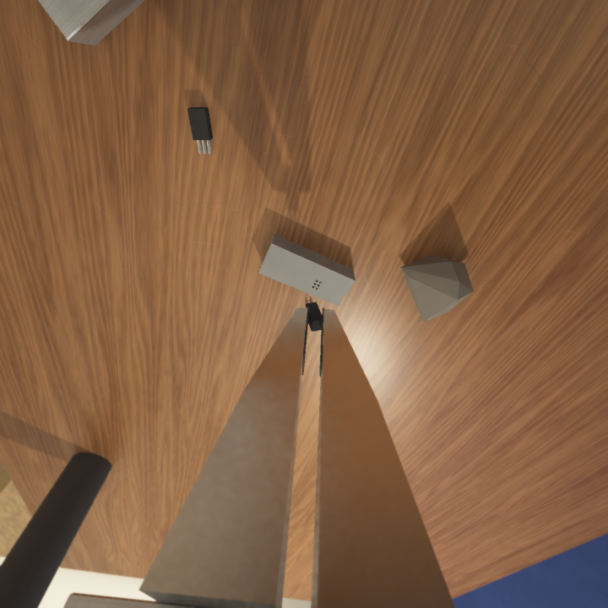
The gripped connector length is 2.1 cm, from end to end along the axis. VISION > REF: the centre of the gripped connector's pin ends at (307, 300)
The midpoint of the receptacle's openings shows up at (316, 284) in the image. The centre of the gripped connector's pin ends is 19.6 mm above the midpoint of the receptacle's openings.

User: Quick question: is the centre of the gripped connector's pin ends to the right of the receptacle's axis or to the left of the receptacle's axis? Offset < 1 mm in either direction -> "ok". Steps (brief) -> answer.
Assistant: Leading end at (307, 300), receptacle at (316, 284)
Gap along the axis ≈ 19.6 mm
Pushed straight in, it lands at (308, 282)
Its miss has a component of 8.2 px to the left
Scale that way ≈ 1.57 px/mm
Offset = 8.2 / 1.57 = 5.2 mm
So: left

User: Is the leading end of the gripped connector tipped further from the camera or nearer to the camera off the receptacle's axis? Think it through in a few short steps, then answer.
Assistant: Leading end at (307, 300)
20 mm back along its center line: (317, 324)
If it were straight, that would be at (306, 321)
The difference has a component of 4.0 px further from the camera
At about 1.46 px/mm, that's 4.0 / 1.46 = 2.7 mm
Its back end leans asin(2.7 / 20) = 8° that way, so its leading end points nearer to the camera
So: nearer

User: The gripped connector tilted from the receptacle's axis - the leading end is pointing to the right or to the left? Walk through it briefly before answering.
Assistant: Leading end at (307, 300)
20 mm back along its center line: (317, 324)
If it were straight, that would be at (306, 321)
The difference has a component of 10.9 px to the right
At about 1.88 px/mm, that's 10.9 / 1.88 = 5.8 mm
Its back end leans asin(5.8 / 20) = 17° that way, so its leading end points to the left
So: left

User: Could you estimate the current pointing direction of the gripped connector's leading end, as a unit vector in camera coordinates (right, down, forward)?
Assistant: [-0.25, -0.67, 0.70]

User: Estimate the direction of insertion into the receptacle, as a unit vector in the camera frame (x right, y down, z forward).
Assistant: [0.04, -0.58, 0.82]

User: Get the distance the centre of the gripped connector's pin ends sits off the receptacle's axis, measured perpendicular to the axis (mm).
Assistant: 5.4 mm
